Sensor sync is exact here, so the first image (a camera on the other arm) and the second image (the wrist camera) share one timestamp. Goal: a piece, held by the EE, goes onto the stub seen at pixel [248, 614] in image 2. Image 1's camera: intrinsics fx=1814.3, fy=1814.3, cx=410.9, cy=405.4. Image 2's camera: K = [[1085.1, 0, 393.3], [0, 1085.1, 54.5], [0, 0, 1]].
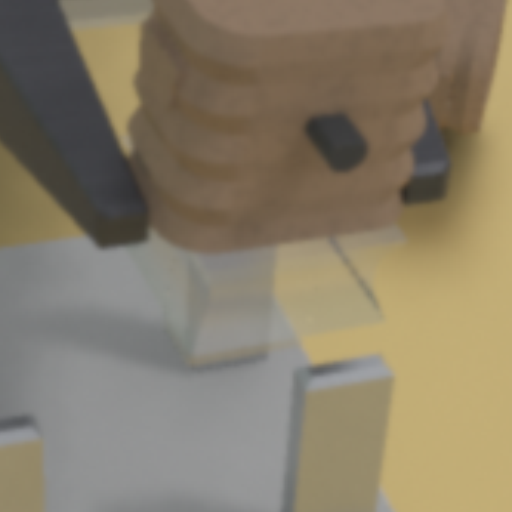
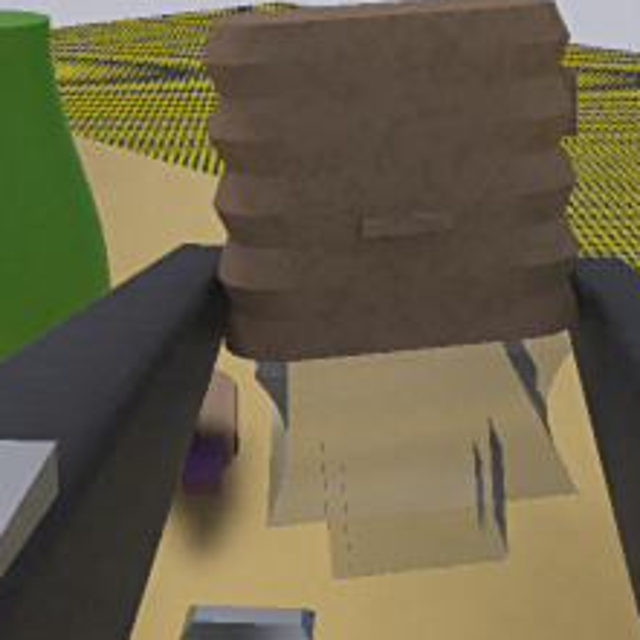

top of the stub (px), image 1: (345, 365)
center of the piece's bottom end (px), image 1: (233, 335)
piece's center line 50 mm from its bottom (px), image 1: (293, 46)
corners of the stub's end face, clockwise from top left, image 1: (305, 366), (378, 353), (384, 364), (312, 377)
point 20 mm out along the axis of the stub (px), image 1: (357, 261)
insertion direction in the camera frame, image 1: [-0.11, 0.75, 0.65]
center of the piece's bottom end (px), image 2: (415, 546)
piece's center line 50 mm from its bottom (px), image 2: (387, 99)
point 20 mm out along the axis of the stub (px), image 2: (249, 451)
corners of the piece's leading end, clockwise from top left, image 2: (328, 531), (492, 513), (509, 561), (331, 582)
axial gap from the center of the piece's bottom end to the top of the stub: 9.4 mm
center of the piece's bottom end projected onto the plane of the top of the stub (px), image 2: (413, 622)
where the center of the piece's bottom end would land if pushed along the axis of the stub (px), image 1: (230, 384)

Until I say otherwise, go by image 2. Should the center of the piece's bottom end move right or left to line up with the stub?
left

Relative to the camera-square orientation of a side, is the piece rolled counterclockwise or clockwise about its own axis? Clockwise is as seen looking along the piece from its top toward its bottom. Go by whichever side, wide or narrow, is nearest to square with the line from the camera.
counterclockwise

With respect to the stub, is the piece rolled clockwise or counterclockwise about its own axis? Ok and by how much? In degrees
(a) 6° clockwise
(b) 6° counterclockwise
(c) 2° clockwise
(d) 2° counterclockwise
b

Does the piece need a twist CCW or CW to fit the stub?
It needs a 6° twist CW.

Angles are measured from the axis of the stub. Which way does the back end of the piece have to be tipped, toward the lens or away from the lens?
Toward the lens

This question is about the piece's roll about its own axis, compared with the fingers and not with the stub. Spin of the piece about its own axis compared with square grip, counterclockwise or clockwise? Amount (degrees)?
counterclockwise, 6°

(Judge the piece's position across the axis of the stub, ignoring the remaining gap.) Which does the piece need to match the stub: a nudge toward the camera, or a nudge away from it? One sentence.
It needs a nudge away from the camera.

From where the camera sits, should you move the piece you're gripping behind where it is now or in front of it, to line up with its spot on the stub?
Behind

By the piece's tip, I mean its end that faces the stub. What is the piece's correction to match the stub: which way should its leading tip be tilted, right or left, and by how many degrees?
Left, 5 degrees

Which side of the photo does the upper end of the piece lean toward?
The left.

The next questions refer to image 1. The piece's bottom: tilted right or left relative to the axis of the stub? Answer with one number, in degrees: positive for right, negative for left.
-6

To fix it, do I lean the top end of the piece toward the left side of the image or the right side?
Left side

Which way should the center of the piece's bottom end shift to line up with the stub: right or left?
right

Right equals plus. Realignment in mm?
17.2 mm

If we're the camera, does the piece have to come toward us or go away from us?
away from us

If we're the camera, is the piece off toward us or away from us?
toward us
